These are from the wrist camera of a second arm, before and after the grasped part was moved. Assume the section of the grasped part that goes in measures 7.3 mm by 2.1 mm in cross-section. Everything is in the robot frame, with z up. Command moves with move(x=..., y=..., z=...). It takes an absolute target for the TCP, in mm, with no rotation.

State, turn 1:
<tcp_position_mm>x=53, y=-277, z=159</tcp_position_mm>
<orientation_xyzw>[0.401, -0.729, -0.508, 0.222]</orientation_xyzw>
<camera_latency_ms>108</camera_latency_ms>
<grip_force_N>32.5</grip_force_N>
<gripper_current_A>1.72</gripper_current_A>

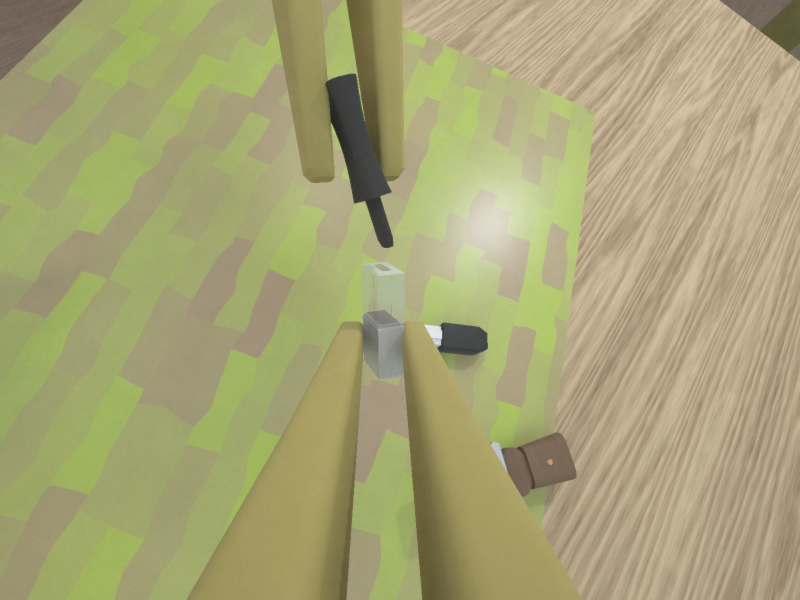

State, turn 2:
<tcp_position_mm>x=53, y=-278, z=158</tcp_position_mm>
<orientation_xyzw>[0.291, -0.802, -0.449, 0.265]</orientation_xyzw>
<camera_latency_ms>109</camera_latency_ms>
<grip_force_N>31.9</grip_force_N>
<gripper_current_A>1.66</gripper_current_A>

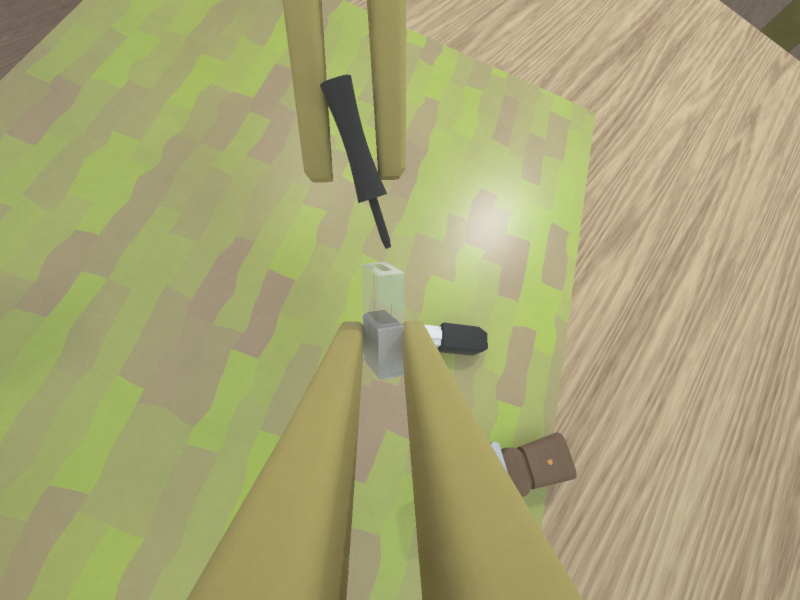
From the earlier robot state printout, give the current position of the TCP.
x=53, y=-278, z=158
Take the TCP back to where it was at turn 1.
move(x=53, y=-277, z=159)
